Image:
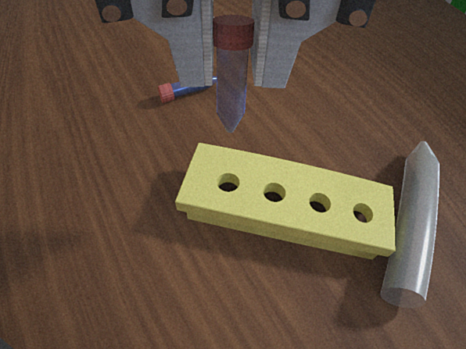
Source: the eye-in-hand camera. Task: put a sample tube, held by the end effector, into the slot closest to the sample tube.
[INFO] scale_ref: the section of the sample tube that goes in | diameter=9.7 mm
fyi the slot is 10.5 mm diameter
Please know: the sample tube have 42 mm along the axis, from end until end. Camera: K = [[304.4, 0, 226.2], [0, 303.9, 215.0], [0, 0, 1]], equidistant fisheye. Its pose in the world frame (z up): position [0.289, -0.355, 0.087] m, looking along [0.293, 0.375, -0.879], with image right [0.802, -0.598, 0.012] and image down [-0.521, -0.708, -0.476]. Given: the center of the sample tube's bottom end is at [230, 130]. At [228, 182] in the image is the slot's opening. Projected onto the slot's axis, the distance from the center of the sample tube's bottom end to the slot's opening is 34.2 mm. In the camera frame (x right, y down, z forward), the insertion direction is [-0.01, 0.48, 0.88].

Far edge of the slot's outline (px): [228, 172]
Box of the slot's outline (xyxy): [216, 173, 239, 191]
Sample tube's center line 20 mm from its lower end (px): [231, 82]
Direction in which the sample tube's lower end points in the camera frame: [-0.02, 0.60, 0.80]
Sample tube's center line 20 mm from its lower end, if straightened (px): [231, 87]
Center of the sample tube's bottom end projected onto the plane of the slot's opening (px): [228, 183]
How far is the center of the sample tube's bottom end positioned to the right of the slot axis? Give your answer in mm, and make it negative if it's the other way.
+0.1
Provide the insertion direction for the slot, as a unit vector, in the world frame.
[0.00, 0.00, -1.00]
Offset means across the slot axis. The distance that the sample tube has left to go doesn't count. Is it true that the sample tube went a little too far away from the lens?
No
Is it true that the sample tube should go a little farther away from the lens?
Yes
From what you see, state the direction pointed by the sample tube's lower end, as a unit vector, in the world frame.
[-0.09, -0.11, -0.99]
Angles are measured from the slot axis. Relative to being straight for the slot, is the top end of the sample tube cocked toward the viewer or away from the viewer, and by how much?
Away from the viewer, 9°
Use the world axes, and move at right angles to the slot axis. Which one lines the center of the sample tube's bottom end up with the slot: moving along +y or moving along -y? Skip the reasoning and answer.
+y
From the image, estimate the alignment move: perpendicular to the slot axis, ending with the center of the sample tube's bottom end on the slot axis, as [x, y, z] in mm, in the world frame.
[0.5, 0.8, 0.0]
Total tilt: 9°
